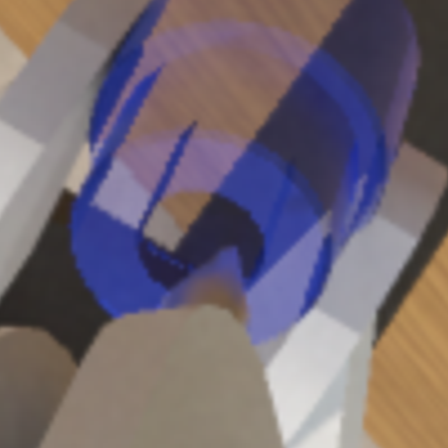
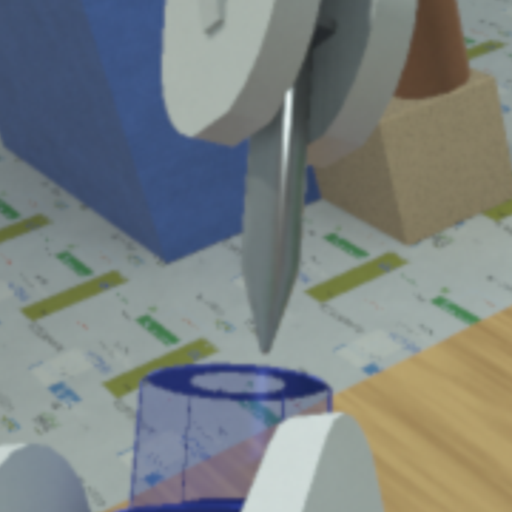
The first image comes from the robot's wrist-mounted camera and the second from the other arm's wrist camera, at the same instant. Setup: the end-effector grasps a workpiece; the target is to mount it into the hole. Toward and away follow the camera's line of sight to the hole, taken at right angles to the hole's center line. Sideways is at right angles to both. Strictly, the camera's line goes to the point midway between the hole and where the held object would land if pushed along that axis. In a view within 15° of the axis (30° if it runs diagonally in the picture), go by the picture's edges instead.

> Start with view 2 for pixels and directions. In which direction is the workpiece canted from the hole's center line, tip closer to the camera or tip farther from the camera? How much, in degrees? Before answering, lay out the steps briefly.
Tip at (265, 352)
10 mm back along its center line: (273, 225)
If it were straight, that would be at (273, 225)
The difference has a component of 0.0 px farther from the camera
At about 4.04 px/mm, that's 0.0 / 4.04 = 0.0 mm
Its rear end leans asin(0.0 / 10) = 0° that way
Answer: 0°

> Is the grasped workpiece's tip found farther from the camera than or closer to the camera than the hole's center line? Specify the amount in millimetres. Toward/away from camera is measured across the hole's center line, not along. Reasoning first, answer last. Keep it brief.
View 2: tip at (265, 352), hole at (238, 383)
View 1: tip at (230, 250), hole at (200, 246)
Let g be the gap along the axis, d the offset away from view 2's camera, and s the offset to the right in view 2
s ≈ 1.7 mm
In view 2 it looks 2.4 mm out along the axis: 0.98 g - 0.21 d = 2.4
In view 1 it looks -0.3 mm out along the axis: 0.54 g - 0.84 d - 0.11 s = -0.3
Solving: g = 2.9 mm, d = 2.0 mm
Answer: Farther, 2.0 mm
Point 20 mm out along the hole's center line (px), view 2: (256, 126)
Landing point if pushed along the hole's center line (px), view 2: (262, 389)
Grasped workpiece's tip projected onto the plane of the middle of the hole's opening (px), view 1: (241, 223)
